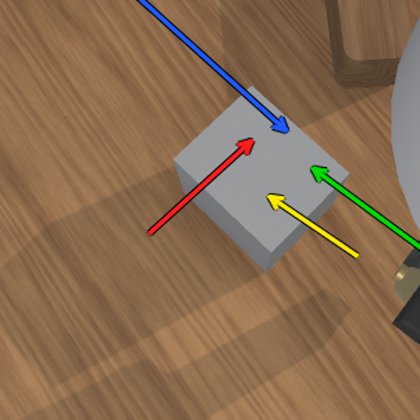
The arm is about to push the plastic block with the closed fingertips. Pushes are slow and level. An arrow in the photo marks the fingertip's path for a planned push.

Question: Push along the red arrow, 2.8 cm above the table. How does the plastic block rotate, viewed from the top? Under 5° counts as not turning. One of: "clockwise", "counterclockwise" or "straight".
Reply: clockwise
